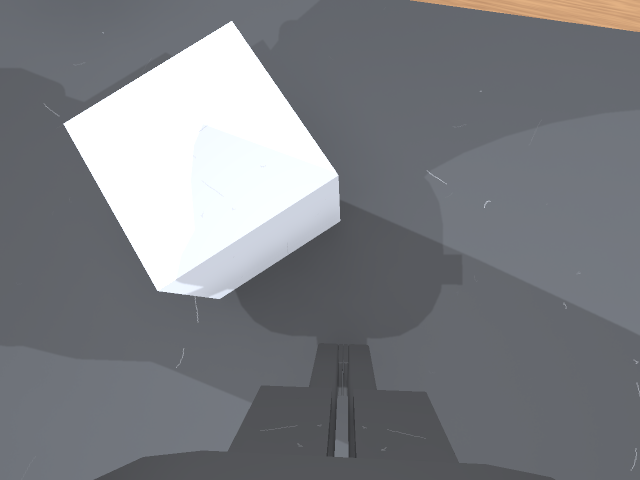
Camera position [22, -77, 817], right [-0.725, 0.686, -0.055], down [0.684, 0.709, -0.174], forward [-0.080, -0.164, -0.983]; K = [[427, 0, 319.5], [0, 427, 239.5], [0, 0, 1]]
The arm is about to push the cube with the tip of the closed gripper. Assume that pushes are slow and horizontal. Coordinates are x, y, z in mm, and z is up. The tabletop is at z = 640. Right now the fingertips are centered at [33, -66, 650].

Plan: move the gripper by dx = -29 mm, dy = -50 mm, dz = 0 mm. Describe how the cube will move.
It slides, and turns counterclockwise by about 10° (seen from above).
